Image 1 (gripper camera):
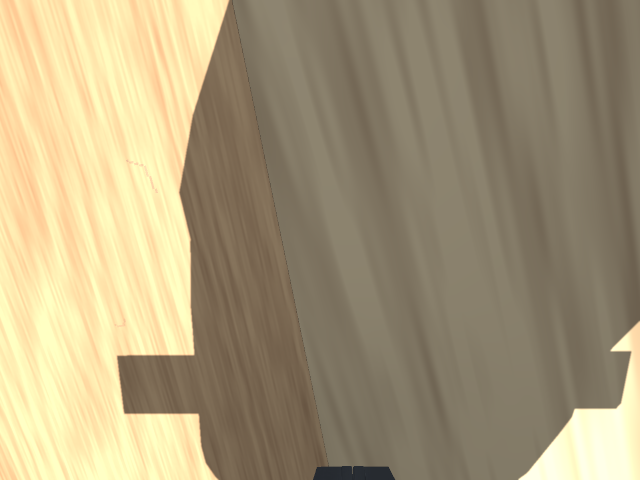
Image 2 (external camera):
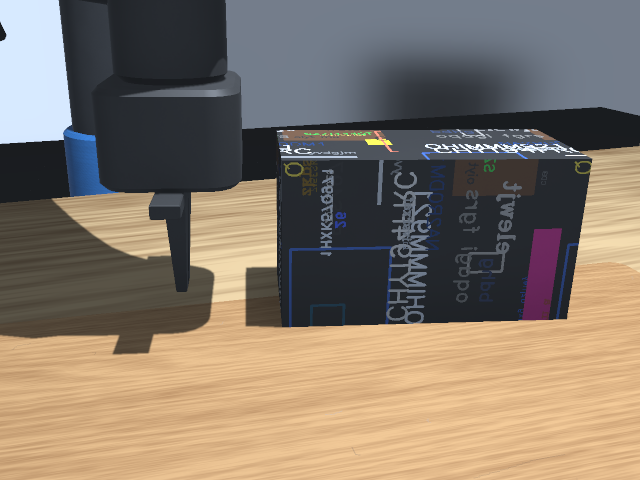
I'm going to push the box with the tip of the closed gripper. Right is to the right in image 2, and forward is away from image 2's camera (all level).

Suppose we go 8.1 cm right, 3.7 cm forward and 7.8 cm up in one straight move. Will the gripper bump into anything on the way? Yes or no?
Yes
